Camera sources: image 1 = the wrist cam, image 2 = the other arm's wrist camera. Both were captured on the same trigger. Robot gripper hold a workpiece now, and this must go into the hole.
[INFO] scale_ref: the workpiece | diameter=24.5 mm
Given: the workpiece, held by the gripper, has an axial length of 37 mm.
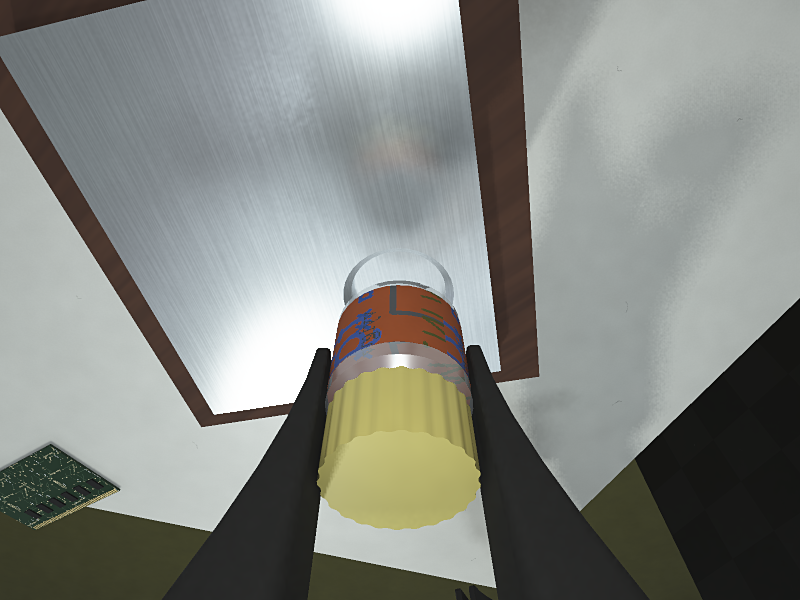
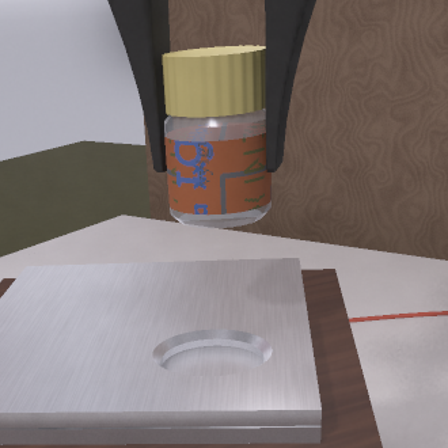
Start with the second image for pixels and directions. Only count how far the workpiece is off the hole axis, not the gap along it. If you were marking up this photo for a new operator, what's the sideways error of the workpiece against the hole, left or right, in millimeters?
Right, 3.2 mm
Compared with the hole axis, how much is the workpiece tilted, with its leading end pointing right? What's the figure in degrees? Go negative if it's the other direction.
1
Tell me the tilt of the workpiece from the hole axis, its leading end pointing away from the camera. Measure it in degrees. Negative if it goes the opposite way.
0
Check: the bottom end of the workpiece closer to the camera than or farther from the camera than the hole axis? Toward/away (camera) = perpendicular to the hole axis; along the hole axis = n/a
Farther
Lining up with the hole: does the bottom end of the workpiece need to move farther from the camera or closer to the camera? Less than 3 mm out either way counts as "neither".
Closer
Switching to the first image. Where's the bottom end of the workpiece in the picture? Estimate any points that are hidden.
(399, 325)
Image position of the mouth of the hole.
(398, 297)
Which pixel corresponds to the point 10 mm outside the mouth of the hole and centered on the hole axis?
(398, 319)
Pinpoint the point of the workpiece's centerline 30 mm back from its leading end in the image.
(399, 446)
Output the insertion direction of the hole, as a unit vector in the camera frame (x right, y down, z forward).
[-0.01, -0.56, 0.83]
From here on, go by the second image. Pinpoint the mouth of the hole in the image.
(212, 351)
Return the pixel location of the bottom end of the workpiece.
(220, 216)
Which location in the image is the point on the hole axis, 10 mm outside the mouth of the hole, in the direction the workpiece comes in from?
(210, 313)
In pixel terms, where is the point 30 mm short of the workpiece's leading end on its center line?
(215, 83)
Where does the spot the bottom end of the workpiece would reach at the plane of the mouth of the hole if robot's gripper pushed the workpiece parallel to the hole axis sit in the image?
(224, 331)
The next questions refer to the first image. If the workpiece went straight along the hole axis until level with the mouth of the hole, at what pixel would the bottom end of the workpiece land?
(398, 254)
